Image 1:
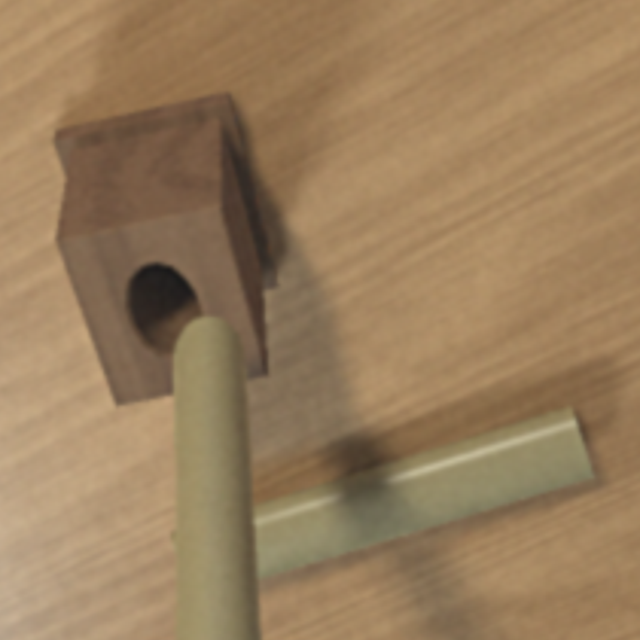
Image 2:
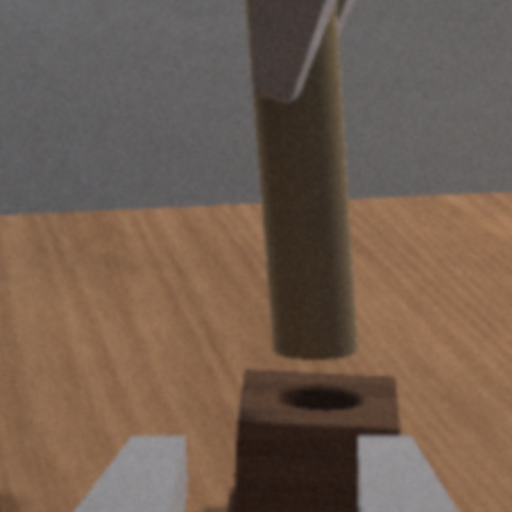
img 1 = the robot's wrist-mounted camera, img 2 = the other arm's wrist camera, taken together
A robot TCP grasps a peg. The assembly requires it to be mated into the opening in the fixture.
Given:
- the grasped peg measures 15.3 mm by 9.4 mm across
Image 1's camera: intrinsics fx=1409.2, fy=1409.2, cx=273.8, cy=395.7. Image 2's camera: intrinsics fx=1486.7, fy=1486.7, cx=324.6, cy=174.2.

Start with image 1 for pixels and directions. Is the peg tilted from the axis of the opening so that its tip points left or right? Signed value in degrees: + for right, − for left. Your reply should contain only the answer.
-1
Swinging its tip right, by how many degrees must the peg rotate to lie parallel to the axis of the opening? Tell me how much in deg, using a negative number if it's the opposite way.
+1
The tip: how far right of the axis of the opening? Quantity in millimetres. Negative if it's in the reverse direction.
+6.0
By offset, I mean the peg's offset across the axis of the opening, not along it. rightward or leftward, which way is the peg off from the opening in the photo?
rightward
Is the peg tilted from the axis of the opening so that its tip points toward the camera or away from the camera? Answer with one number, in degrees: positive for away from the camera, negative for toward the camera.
-6
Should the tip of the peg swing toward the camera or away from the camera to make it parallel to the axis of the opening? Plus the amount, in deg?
away, 6°
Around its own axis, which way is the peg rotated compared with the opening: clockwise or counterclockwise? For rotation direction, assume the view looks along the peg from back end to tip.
clockwise
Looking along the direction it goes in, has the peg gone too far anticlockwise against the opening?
No
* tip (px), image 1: (209,360)
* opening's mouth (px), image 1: (166,312)
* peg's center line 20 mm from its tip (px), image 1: (213,471)
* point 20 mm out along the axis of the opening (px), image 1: (162,399)
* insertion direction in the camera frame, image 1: [-0.04, -0.60, 0.80]
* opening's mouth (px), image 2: (319,397)
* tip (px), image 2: (315,349)
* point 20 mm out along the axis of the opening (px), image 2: (325,295)
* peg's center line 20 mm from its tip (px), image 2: (307,242)
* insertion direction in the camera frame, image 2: [-0.05, 0.96, 0.28]
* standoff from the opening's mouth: 11.9 mm
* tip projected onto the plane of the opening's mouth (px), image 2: (312,411)
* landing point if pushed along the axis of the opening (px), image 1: (209,311)
